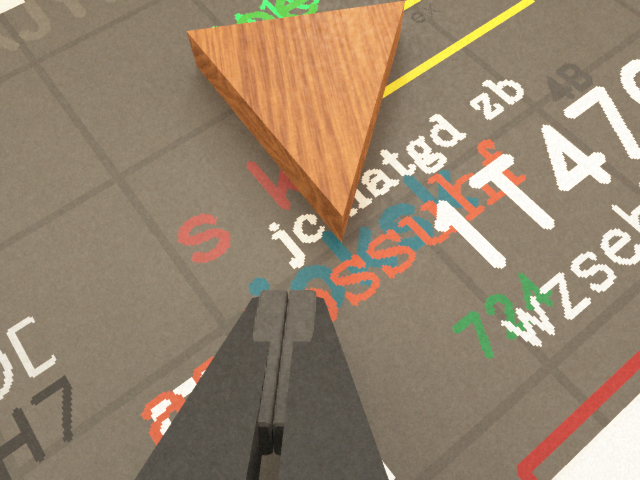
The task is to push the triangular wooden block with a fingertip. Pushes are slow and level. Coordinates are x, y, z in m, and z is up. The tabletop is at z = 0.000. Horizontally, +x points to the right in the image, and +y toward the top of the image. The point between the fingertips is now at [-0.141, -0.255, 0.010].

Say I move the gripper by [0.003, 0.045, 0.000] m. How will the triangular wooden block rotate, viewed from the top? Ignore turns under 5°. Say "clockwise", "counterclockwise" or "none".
counterclockwise
